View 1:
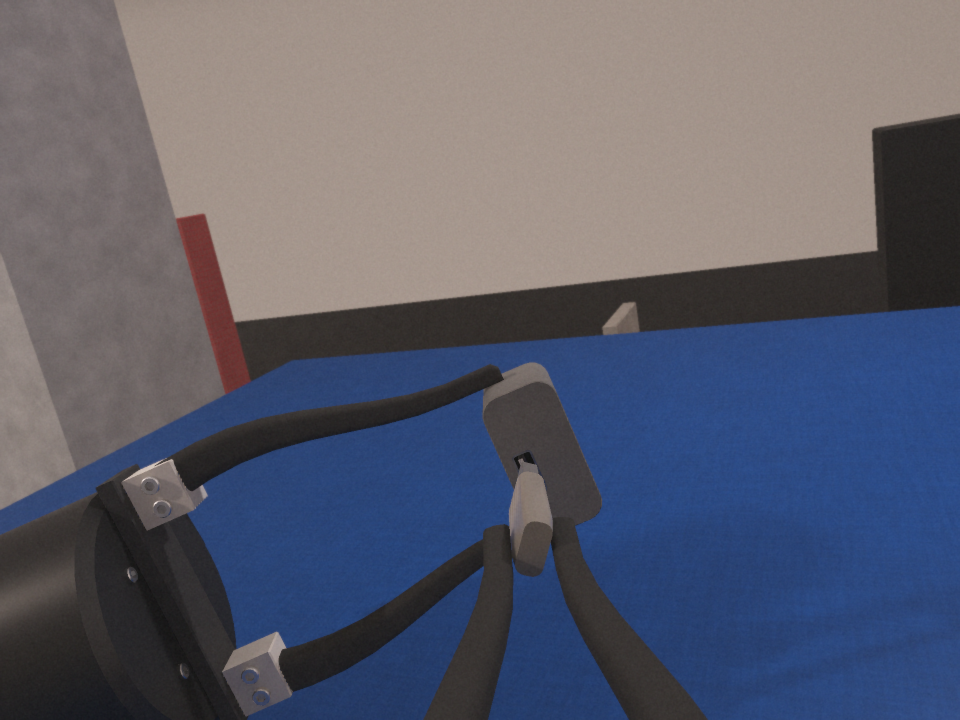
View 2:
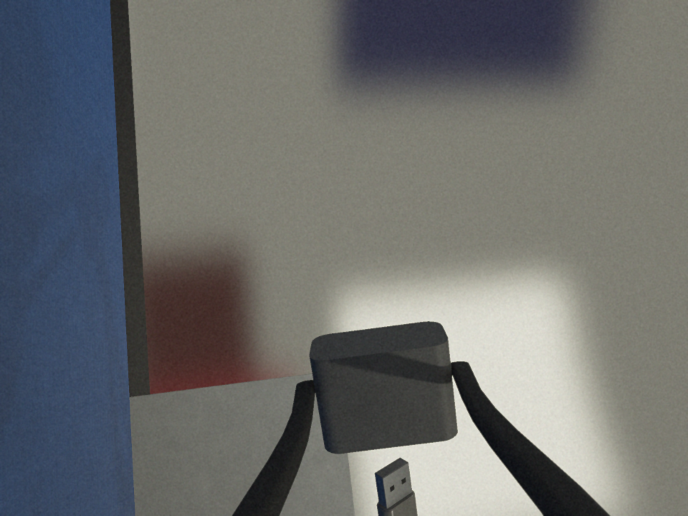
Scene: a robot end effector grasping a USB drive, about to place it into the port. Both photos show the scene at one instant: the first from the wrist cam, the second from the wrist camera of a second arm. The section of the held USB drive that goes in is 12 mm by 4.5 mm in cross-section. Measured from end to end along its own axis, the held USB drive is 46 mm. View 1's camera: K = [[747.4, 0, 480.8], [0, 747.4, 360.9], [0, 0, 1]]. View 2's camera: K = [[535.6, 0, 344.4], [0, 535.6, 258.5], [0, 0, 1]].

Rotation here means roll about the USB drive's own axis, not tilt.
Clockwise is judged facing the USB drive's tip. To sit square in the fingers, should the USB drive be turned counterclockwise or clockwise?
Clockwise
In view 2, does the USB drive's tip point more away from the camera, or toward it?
Toward
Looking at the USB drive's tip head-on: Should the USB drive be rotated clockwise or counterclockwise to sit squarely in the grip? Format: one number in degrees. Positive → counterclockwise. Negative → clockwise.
-21.7
